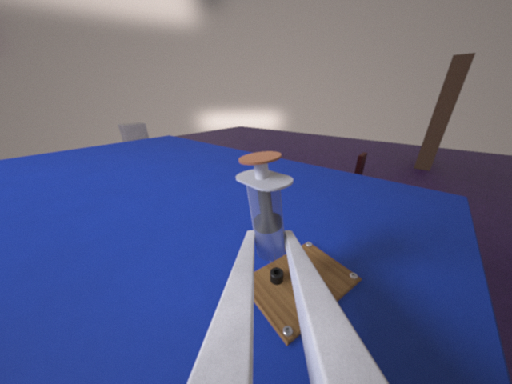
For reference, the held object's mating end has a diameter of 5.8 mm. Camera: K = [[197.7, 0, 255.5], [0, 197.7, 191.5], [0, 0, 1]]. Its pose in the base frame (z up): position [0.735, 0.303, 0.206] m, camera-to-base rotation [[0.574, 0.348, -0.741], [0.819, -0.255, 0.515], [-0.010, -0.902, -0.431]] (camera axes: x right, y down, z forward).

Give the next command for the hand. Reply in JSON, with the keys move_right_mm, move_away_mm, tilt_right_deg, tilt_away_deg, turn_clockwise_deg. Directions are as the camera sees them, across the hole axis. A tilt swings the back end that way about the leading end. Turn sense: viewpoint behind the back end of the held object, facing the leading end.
{"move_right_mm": 4.3, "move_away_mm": 4.8, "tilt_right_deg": 7, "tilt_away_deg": -1, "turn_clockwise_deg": 0}
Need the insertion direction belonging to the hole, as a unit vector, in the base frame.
[0.00, 0.00, -1.00]
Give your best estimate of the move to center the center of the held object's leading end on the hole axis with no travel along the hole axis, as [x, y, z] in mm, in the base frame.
[-0.7, 6.4, 0.0]
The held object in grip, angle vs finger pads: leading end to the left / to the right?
right
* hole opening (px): [276, 272]
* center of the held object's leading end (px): [272, 261]
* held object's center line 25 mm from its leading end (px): [269, 236]
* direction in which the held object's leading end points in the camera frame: [0.13, 0.91, 0.39]
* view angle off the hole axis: 43°
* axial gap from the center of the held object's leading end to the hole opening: 17.8 mm
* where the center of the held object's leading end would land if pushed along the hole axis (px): [271, 276]
